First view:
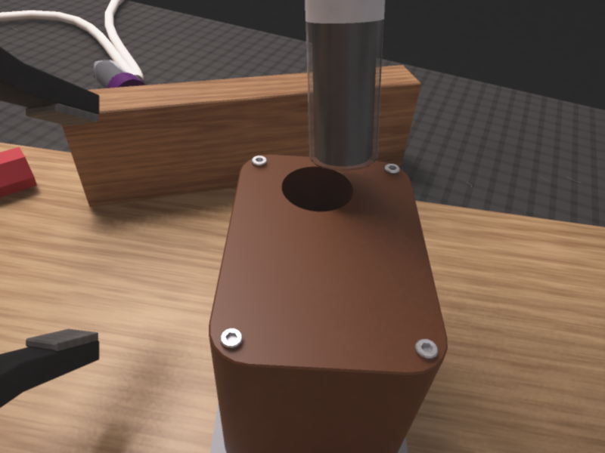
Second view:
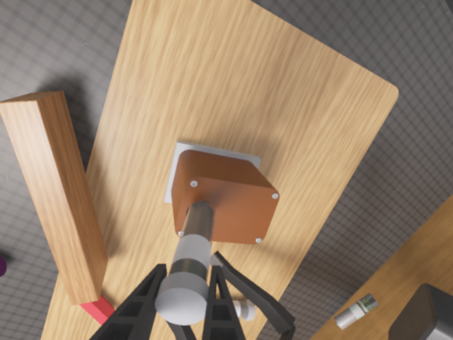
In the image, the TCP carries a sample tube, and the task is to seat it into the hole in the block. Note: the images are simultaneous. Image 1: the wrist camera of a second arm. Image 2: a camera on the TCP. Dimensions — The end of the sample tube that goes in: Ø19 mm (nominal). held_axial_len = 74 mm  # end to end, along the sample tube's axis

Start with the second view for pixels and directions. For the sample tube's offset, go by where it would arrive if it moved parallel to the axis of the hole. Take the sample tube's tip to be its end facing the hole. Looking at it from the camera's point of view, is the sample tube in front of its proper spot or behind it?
front

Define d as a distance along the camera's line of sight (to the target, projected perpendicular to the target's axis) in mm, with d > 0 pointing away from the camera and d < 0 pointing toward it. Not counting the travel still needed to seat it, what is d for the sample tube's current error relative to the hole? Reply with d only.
-7

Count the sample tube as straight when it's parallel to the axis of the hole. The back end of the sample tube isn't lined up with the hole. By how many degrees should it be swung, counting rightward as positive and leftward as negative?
+16°
